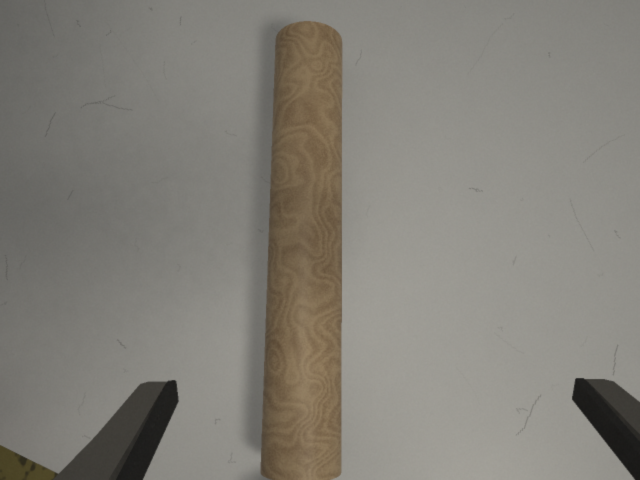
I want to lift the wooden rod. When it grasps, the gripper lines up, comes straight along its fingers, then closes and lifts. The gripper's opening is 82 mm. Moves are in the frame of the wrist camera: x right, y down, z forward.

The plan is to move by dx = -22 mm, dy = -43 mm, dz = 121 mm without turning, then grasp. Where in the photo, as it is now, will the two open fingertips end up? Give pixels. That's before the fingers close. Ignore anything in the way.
[206, 214] and [386, 212]

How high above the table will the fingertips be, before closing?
16 mm

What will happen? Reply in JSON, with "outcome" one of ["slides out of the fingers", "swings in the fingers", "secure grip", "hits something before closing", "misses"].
{"outcome": "secure grip"}

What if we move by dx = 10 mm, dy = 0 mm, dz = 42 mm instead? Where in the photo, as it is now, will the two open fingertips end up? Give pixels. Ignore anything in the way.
[253, 346] and [532, 344]

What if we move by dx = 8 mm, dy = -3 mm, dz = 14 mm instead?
[229, 358] and [574, 356]

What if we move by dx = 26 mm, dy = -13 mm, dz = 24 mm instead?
[304, 312] and [623, 310]

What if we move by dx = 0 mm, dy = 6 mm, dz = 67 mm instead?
[234, 349] and [472, 347]

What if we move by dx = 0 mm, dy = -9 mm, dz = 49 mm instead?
[224, 311] and [489, 309]

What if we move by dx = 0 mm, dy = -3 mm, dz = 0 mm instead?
[178, 376] and [572, 374]

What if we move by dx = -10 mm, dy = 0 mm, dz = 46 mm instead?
[189, 343] and [461, 341]
